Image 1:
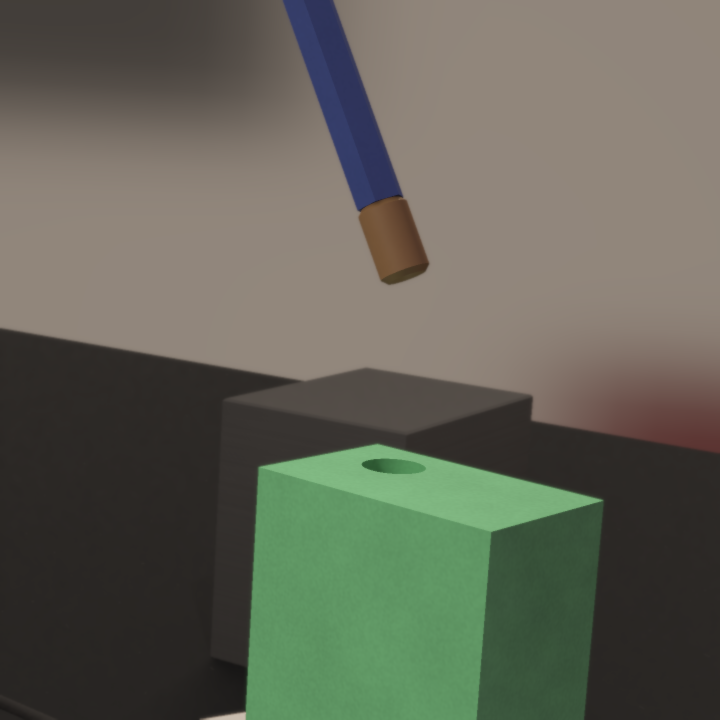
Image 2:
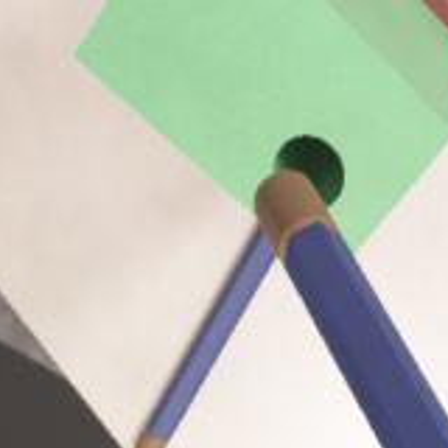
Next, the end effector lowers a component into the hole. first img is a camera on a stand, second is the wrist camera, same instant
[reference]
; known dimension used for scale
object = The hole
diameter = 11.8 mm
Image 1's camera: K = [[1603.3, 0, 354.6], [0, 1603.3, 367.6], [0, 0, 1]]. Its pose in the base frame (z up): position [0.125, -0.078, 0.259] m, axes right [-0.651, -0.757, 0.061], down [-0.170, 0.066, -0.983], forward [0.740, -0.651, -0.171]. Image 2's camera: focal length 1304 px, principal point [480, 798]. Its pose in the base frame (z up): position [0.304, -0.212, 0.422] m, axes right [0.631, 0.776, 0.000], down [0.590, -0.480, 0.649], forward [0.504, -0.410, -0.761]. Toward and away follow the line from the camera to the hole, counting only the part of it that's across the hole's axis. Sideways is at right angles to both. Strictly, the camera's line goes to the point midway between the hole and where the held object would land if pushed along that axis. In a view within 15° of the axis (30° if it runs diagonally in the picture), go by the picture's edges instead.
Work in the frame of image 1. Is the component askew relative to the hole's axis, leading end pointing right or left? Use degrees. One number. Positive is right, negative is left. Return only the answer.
23
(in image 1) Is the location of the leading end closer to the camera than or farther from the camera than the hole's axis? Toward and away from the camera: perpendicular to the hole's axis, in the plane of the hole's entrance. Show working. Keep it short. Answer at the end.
Image 1: leading end at [407, 277], hole at [393, 466]
Image 2: leading end at [282, 197], hole at [309, 174]
Let g be the gap along the axis, d the offset away from image 1's camera, and s the offset to the right in image 1
s ≈ 0.1 mm
In image 1 it looks 33.0 mm out along the axis: 0.97 g + 0.23 d = 33.0
In image 2 it looks 4.3 mm out along the axis: 0.28 g + 0.9 d + 0.34 s = 4.3
Solving: g = 35.5 mm, d = -6.3 mm
Answer: Closer
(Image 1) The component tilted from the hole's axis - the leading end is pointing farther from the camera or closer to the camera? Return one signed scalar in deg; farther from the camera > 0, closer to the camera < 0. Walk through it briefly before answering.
If it were straight, the component would be seen about 83° from end-on
It's seen about 97° from end-on
Its back end leans 97 - 83 = 14° farther from the camera, so its leading end points closer to the camera
Answer: -14
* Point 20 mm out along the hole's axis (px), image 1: [401, 358]
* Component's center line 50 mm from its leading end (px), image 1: [312, 14]
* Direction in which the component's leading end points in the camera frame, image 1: [0.33, 0.94, -0.08]
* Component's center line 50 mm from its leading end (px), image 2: [406, 417]
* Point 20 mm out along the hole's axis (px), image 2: [296, 211]
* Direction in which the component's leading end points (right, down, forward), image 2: [-0.38, -0.77, 0.51]
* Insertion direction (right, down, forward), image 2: [0.00, -0.65, 0.76]
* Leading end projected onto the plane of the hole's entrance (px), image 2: [307, 132]
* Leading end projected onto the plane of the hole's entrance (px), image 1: [393, 474]
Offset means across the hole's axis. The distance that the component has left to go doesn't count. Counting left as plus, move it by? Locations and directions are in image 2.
-2.4 mm
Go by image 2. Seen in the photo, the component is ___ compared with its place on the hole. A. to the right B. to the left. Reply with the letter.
B
